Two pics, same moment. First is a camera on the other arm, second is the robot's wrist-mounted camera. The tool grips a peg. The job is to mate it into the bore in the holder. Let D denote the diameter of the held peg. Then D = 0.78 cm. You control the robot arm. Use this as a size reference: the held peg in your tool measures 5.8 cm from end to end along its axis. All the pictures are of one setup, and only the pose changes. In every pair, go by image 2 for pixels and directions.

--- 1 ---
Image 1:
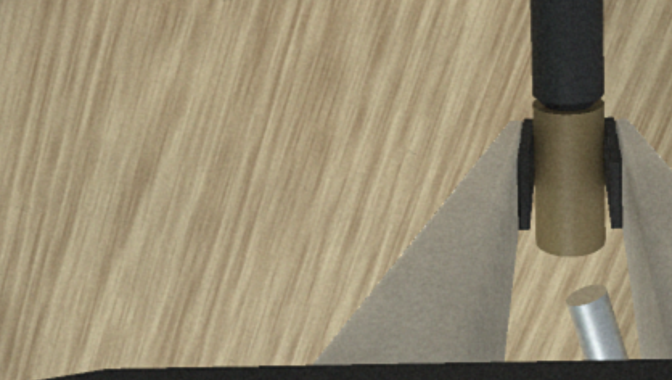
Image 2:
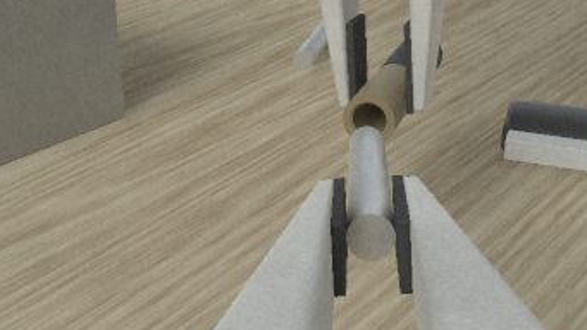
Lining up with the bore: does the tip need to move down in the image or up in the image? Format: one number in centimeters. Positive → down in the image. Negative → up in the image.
-0.10

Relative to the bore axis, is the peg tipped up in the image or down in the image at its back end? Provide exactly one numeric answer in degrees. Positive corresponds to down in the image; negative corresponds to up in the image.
-7
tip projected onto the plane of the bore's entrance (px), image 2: [380, 125]
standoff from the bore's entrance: 1.14 cm

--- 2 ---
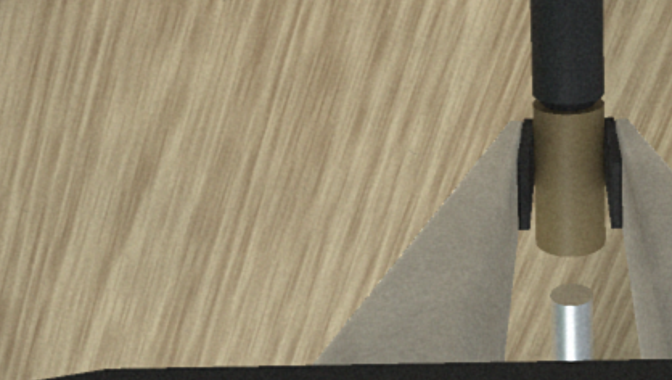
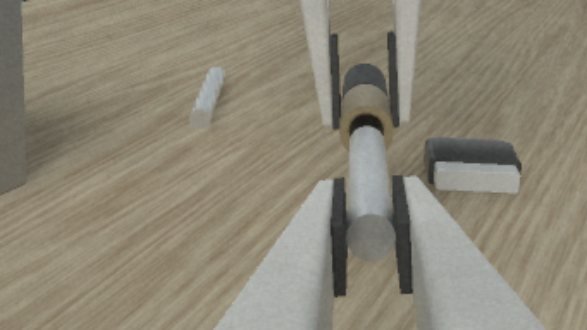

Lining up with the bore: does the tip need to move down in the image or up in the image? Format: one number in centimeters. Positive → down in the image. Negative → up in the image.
0.00

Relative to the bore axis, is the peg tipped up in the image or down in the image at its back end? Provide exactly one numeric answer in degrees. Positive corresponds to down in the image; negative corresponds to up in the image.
0
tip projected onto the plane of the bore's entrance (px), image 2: [366, 131]
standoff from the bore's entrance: 1.06 cm
